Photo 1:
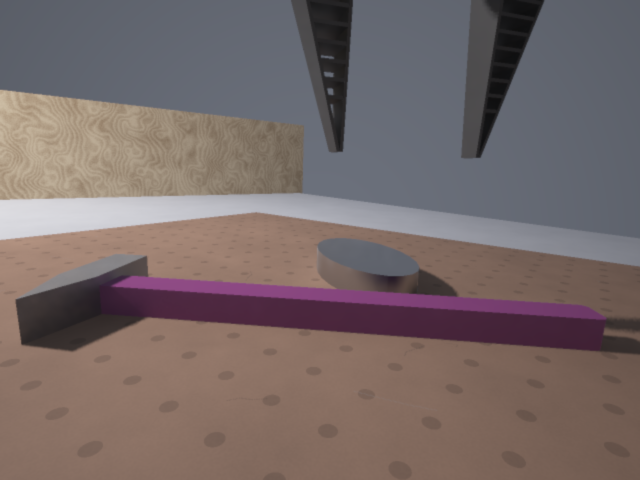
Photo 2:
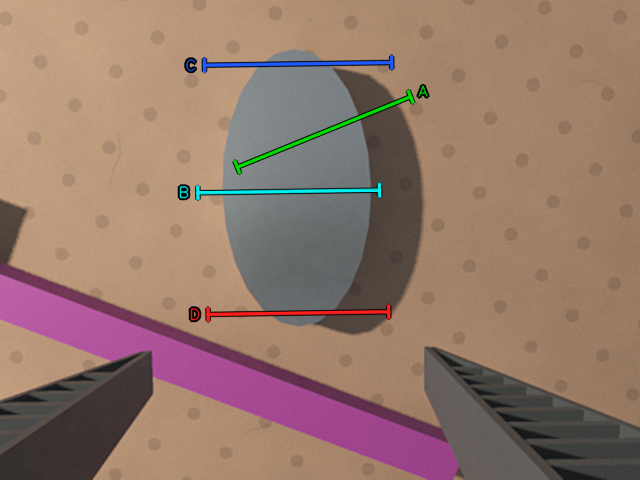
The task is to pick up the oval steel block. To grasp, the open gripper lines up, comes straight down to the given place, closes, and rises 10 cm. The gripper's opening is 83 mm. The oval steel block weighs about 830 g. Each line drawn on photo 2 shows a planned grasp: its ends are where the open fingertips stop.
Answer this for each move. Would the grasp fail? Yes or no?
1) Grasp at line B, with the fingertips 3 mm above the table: No
